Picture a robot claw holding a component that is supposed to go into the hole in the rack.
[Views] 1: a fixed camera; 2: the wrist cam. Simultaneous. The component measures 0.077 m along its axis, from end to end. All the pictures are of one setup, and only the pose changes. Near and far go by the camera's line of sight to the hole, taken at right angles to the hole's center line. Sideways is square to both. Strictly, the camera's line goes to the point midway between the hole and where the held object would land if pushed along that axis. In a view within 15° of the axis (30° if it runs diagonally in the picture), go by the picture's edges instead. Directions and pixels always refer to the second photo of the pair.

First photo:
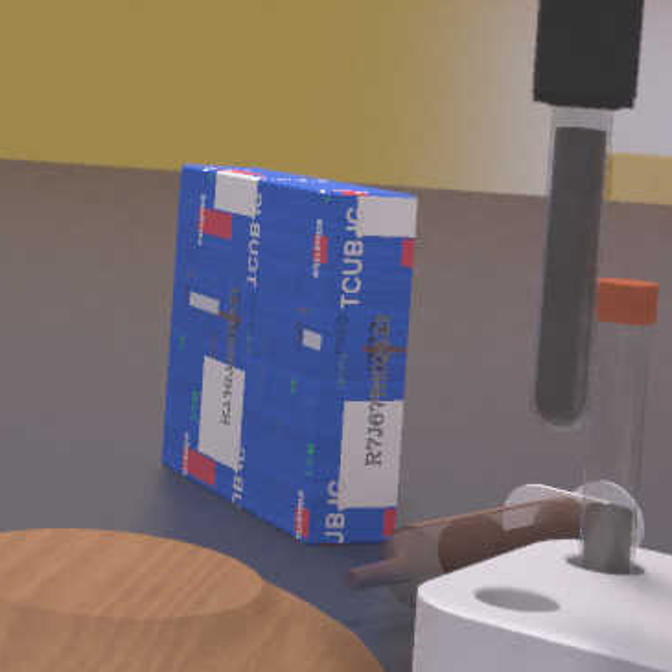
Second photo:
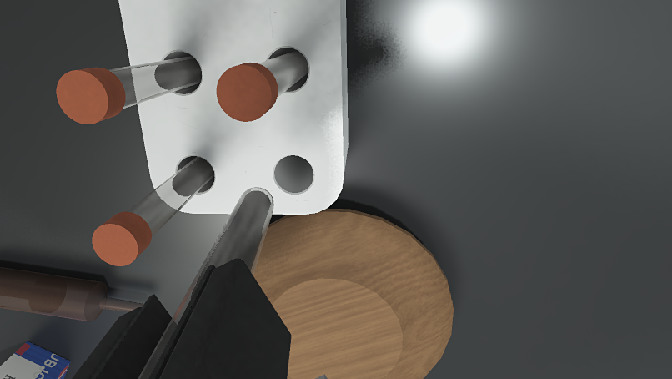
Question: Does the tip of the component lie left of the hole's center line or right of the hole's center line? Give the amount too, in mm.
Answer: Left, 5 mm

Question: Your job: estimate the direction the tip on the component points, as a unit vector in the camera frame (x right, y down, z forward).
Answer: [0.00, -0.27, 0.96]

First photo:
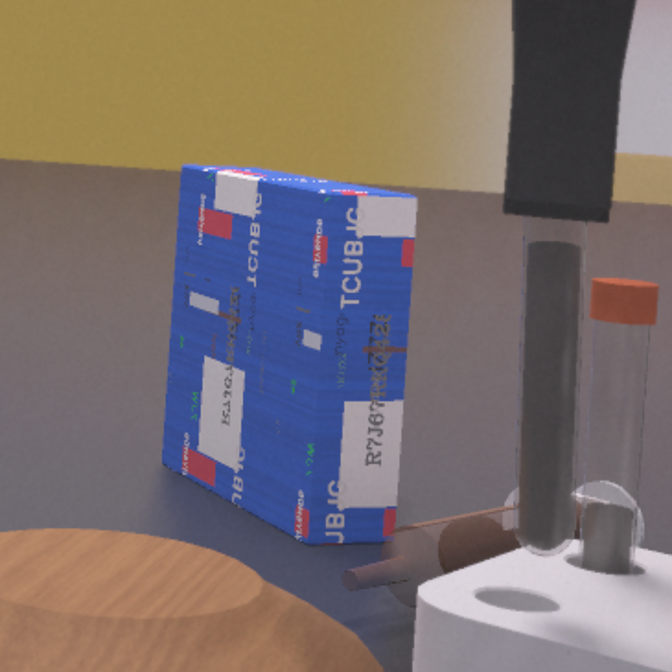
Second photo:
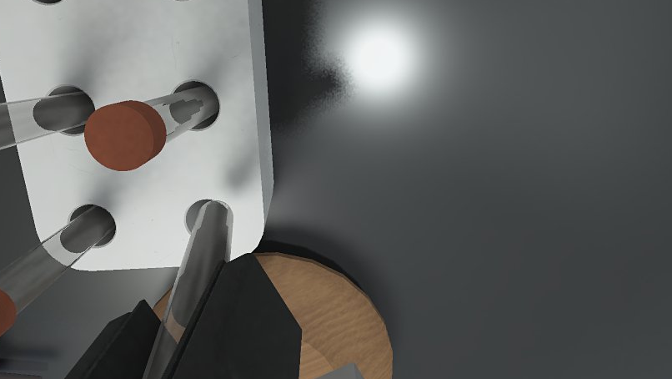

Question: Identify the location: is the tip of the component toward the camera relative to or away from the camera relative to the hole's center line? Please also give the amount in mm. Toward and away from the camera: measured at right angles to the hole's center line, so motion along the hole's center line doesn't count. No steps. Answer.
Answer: Toward, 7 mm

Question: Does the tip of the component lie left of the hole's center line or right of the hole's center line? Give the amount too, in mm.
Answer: Right, 1 mm

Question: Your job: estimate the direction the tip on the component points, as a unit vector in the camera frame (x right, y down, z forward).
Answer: [-0.17, -0.23, 0.96]
